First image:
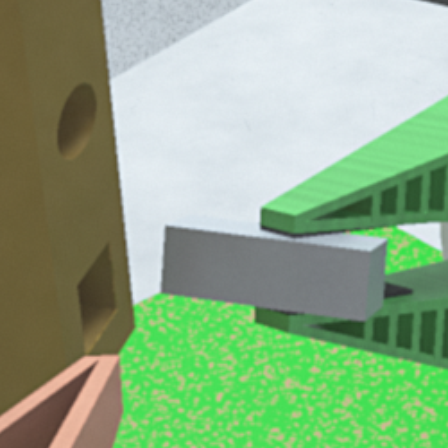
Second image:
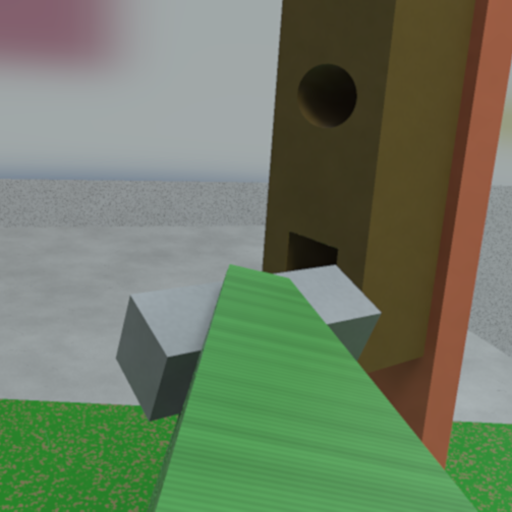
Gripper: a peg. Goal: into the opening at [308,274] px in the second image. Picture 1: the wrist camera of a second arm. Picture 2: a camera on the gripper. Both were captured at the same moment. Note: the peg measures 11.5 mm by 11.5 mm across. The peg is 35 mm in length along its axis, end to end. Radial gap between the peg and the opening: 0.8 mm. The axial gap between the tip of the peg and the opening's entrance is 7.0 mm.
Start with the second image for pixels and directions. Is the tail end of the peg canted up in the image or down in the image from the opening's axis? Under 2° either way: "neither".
neither
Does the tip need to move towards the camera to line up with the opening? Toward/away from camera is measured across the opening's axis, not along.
No
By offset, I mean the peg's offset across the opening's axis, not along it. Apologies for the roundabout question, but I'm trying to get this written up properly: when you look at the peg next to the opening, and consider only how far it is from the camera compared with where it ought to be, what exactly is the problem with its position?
It's too close to the camera
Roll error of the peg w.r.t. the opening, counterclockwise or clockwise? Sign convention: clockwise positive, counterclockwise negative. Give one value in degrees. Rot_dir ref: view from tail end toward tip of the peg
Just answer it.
22
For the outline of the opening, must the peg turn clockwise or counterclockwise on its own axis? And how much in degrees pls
Counterclockwise, 22°
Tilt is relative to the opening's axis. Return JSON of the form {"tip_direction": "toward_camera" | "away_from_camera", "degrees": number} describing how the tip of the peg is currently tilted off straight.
{"tip_direction": "toward_camera", "degrees": 2}
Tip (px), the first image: (175, 253)
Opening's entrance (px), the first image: (98, 297)
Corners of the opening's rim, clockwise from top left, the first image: (109, 241), (117, 309), (86, 355), (77, 285)
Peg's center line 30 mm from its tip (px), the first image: (347, 275)
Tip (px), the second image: (344, 316)
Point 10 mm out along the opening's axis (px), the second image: (265, 281)
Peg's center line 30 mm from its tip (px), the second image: (174, 350)
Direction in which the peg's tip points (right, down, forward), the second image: [0.83, -0.09, 0.55]
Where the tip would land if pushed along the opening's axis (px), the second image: (375, 309)
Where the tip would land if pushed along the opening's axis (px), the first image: (136, 249)
